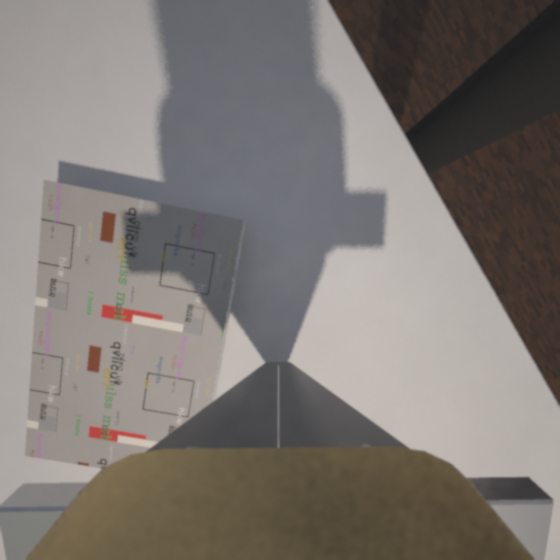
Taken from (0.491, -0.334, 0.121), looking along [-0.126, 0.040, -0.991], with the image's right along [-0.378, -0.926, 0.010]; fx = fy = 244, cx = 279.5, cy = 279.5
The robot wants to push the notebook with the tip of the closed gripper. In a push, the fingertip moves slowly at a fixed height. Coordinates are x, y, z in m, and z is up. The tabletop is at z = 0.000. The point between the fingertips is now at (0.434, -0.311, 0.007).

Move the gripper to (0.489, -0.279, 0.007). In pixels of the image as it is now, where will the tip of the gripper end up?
(173, 295)

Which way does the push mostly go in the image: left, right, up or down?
left

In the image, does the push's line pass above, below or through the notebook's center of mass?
Above it

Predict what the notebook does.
It slides, and turns counterclockwise by about 25° (seen from above).
